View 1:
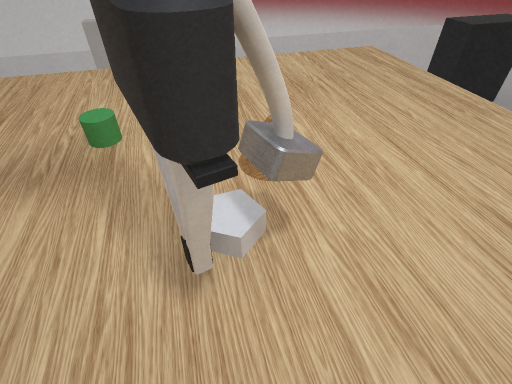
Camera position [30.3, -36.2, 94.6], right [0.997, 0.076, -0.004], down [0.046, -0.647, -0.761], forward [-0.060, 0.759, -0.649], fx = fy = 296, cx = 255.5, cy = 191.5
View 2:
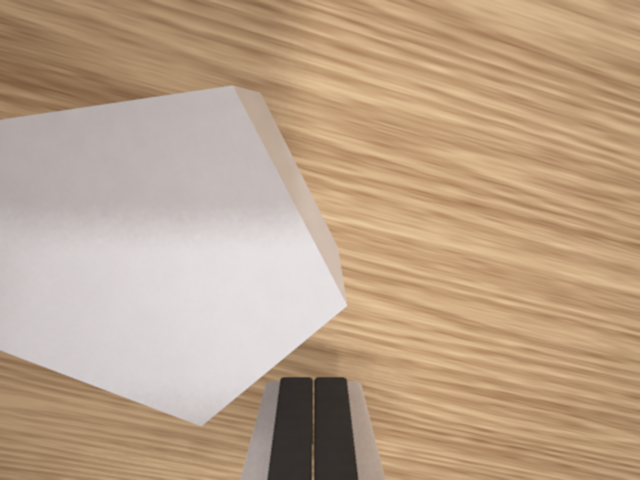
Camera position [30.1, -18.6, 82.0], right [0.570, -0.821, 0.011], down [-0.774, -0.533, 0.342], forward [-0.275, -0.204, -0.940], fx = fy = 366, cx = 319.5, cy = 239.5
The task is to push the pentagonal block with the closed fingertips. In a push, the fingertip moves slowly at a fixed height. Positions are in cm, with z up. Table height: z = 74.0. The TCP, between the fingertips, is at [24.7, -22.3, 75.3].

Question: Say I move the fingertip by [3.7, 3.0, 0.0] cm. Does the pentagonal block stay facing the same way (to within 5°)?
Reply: No

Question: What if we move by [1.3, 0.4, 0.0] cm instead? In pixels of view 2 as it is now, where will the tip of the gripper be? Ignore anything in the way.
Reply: [332, 360]

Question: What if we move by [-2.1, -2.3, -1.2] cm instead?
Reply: [337, 456]
